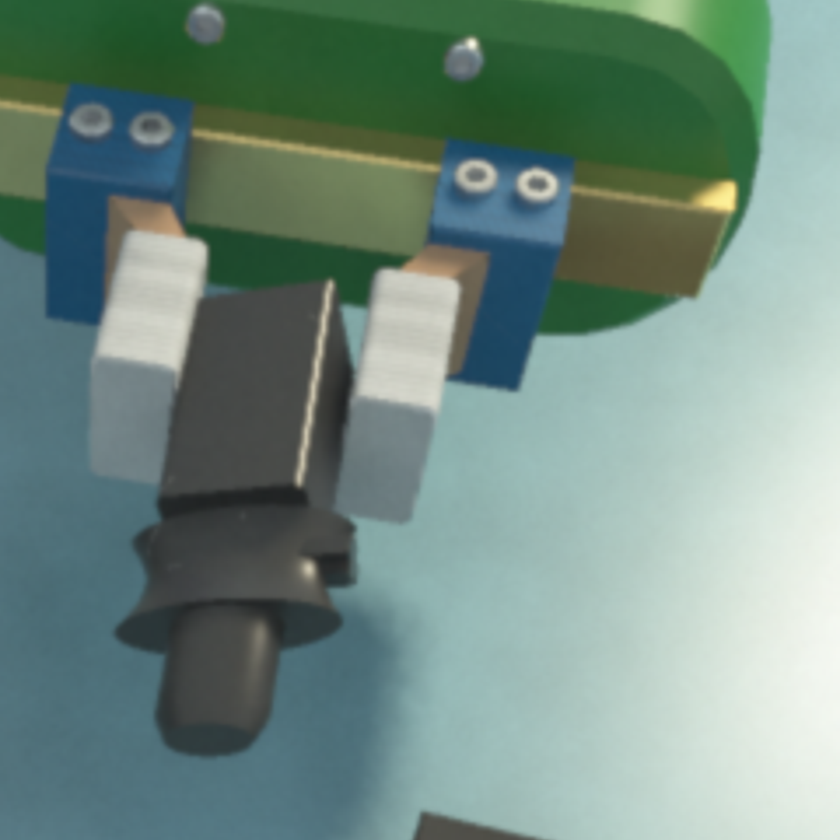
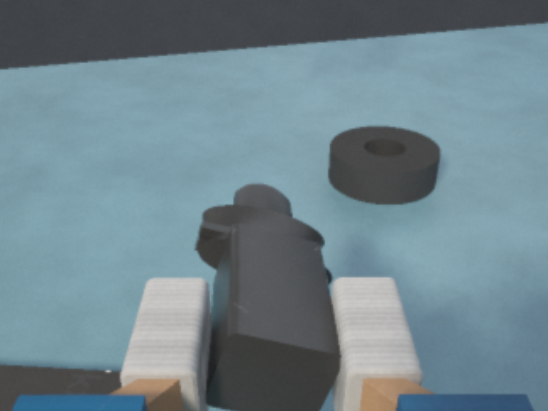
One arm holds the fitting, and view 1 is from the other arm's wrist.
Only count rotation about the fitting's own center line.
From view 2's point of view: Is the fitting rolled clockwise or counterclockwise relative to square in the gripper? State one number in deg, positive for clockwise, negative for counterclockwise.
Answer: 18
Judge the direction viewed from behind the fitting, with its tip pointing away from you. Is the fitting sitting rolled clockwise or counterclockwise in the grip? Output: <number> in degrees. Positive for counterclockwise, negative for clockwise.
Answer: -18
